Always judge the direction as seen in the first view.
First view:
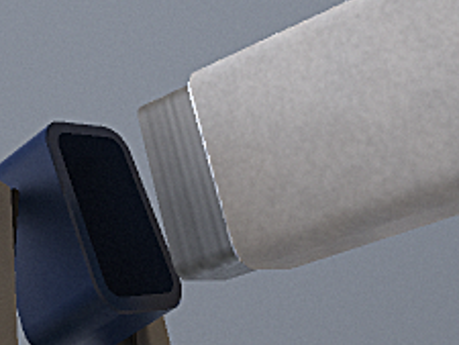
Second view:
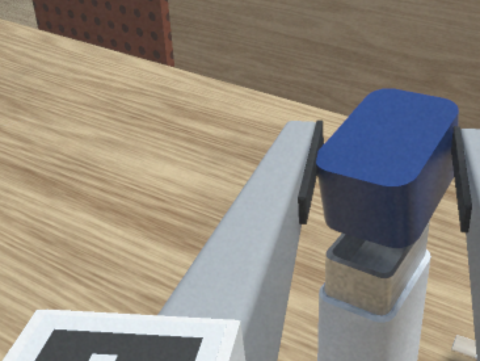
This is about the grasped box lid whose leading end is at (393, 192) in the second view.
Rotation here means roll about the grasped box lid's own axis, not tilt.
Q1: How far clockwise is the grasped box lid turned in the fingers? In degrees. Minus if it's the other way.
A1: -23.3

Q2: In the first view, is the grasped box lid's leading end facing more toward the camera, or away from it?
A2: toward
